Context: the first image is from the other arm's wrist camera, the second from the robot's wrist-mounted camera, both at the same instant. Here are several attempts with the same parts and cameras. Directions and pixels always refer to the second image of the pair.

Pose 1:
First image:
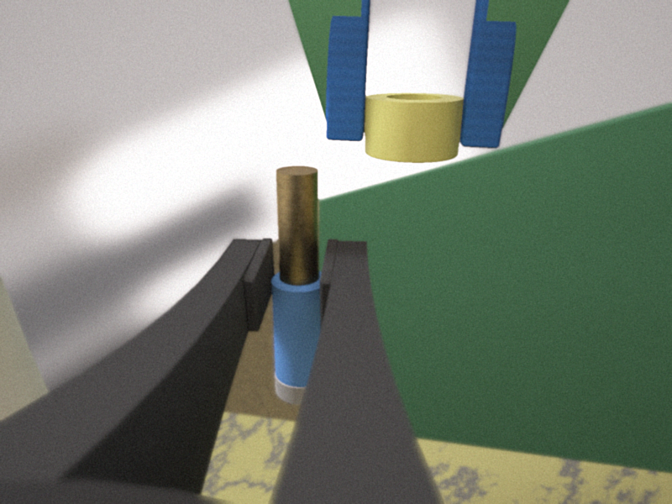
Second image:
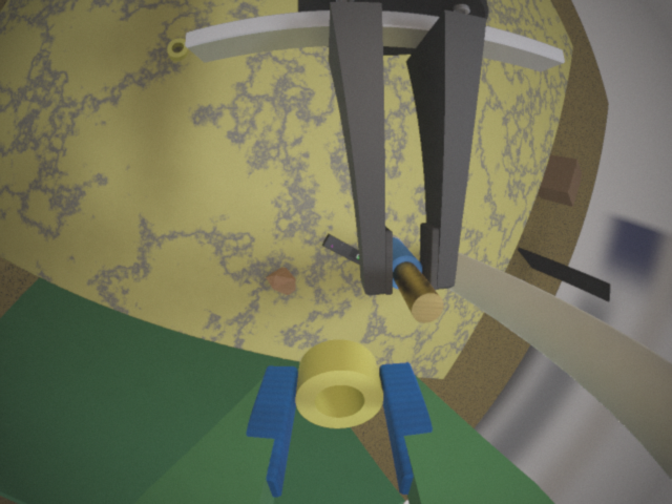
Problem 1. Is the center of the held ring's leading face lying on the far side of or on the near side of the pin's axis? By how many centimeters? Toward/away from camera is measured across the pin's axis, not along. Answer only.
Far side, 1.1 cm
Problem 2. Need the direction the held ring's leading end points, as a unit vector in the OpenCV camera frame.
[-0.03, -0.30, 0.95]
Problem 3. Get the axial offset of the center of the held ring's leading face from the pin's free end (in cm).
0.0 cm

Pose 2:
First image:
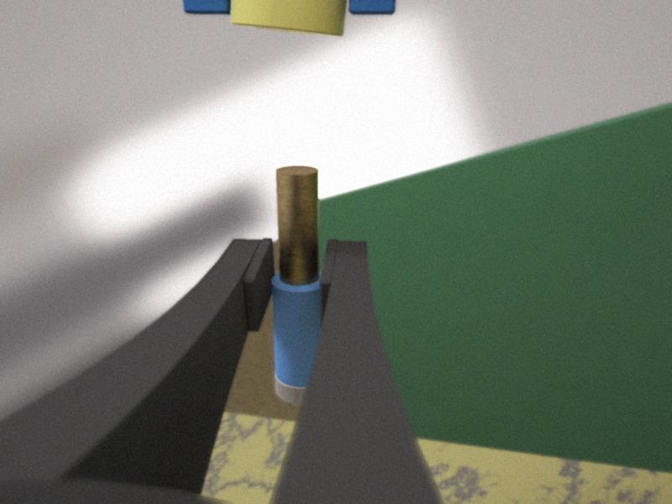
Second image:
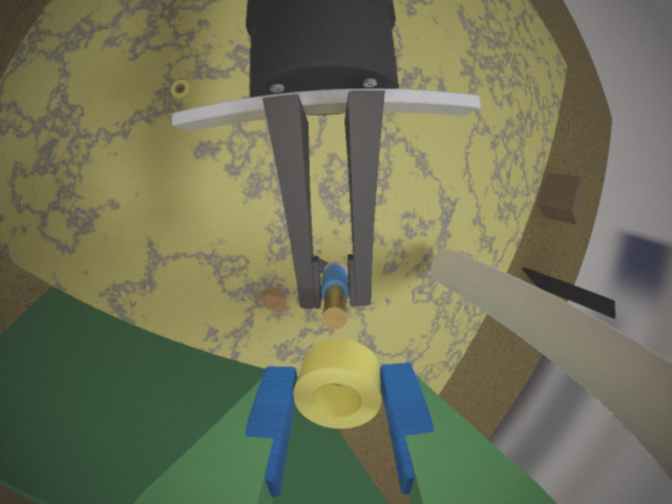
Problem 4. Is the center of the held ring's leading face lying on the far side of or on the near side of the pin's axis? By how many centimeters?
Far side, 0.3 cm
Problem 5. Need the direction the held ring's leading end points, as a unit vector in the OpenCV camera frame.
[0.09, -0.26, 0.96]
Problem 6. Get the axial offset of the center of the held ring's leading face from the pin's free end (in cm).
2.6 cm

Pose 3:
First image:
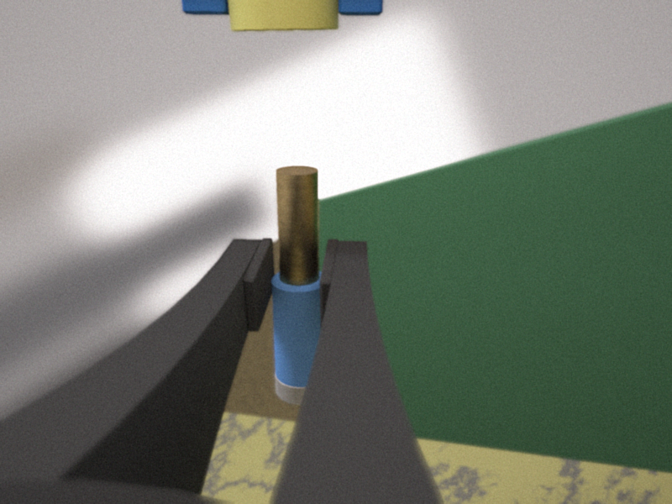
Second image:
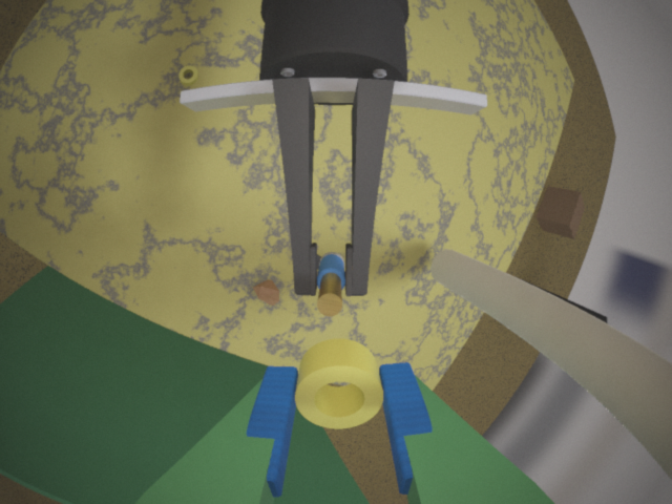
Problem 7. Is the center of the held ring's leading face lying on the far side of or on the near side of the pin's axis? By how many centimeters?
Far side, 0.9 cm
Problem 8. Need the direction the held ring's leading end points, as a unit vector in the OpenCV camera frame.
[-0.02, -0.23, 0.97]
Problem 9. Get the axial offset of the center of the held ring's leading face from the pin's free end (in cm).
2.6 cm

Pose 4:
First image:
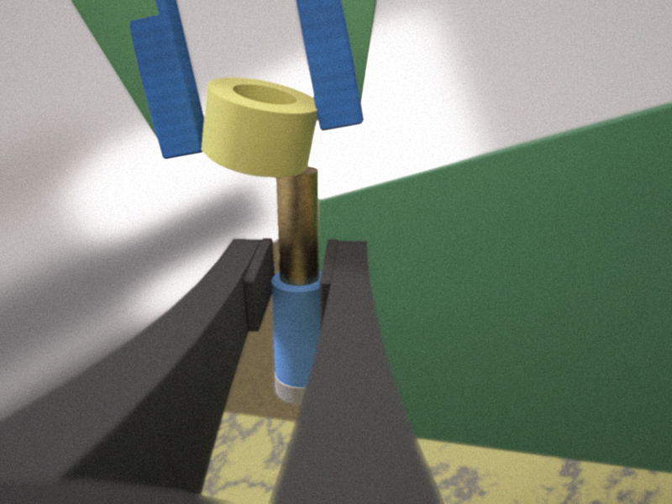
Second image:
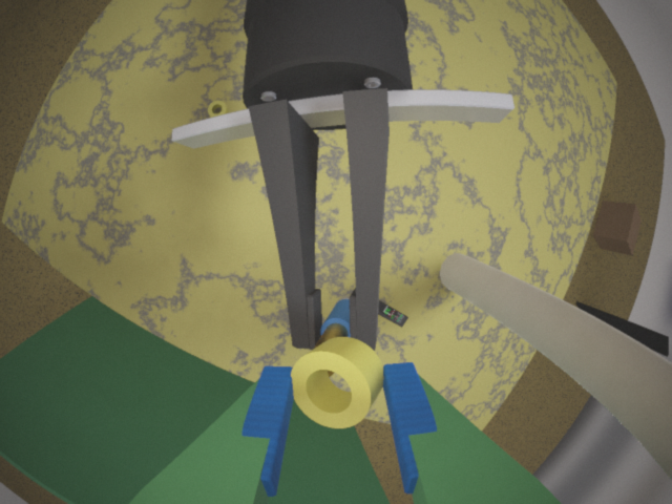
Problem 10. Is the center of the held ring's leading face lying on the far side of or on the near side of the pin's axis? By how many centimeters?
Near side, 0.3 cm
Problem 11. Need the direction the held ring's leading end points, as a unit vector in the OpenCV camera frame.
[0.40, -0.02, 0.92]
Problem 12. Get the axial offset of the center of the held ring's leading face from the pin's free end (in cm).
0.3 cm

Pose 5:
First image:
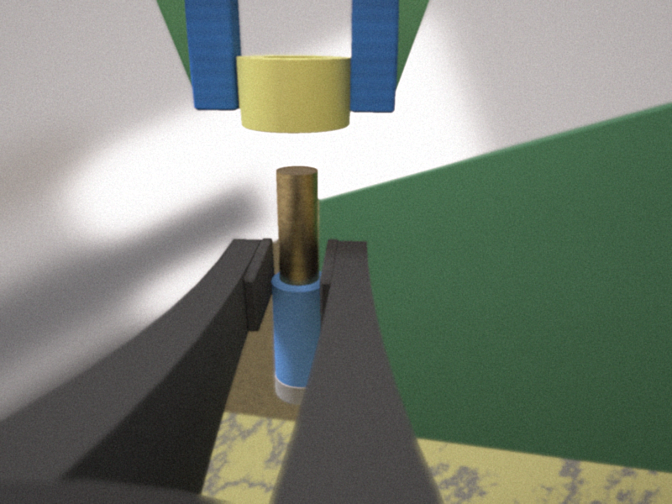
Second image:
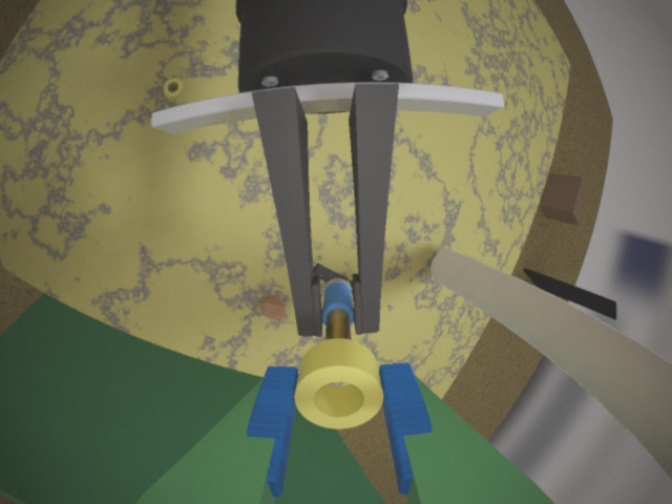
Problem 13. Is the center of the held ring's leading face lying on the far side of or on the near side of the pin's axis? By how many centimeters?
0.0 cm
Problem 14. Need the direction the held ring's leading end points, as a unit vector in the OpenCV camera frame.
[0.00, -0.23, 0.97]
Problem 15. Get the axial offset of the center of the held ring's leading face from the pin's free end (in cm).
0.9 cm

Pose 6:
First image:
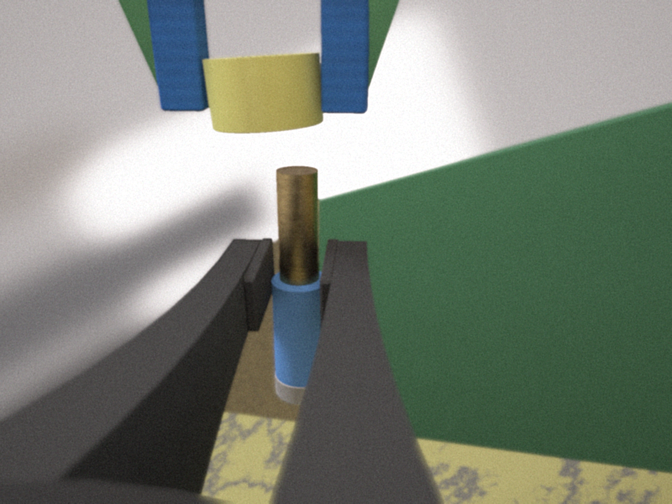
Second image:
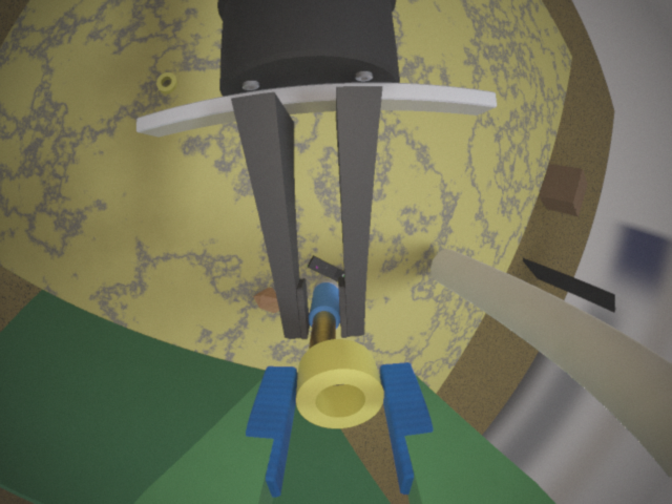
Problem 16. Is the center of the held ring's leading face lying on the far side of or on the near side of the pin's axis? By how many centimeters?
Near side, 0.3 cm
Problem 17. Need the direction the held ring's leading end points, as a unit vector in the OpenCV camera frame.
[-0.06, -0.28, 0.96]
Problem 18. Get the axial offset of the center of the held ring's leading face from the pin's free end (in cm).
0.9 cm
